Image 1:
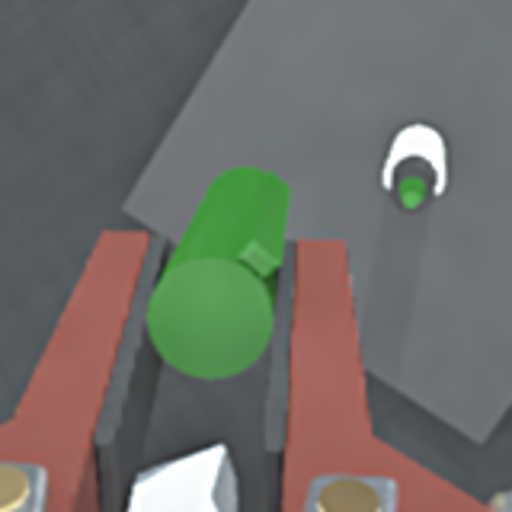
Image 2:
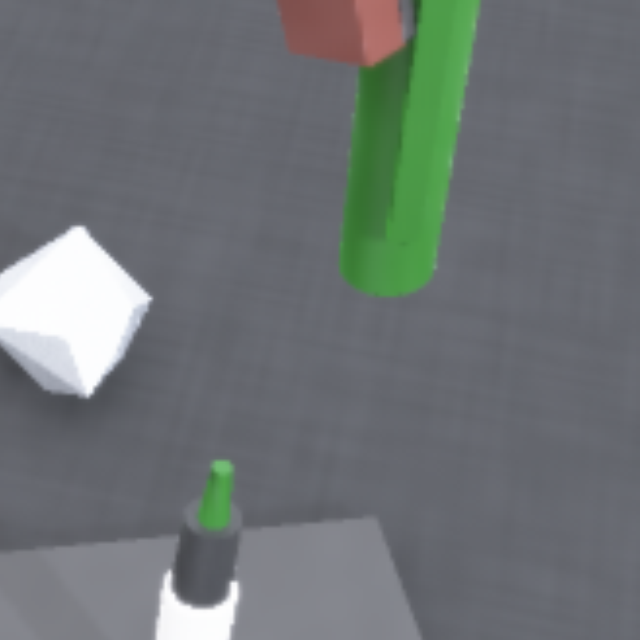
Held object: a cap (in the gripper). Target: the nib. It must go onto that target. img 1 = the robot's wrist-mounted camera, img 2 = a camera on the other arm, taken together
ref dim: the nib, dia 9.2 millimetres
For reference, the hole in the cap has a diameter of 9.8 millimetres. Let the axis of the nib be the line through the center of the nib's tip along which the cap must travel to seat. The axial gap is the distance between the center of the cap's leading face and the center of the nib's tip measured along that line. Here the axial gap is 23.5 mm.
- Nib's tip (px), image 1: [411, 199]
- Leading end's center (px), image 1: [245, 207]
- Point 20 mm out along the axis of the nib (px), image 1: [407, 222]
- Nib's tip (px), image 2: [222, 466]
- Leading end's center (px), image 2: [386, 265]
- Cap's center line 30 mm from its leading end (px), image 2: [414, 59]
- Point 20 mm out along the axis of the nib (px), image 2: [242, 354]
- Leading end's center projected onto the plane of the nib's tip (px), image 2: [350, 400]
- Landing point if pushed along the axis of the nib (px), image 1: [270, 183]
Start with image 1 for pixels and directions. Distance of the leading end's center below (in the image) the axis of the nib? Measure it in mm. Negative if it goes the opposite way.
-2.3
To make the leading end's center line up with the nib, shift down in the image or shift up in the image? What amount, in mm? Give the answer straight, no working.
Down, 2.3 mm
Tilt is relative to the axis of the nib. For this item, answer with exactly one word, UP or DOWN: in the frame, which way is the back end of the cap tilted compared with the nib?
DOWN
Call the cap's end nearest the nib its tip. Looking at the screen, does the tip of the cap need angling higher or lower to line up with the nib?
Lower
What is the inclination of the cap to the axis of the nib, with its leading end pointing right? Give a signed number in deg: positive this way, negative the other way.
-7
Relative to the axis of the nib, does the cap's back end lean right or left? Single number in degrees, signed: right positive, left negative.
7
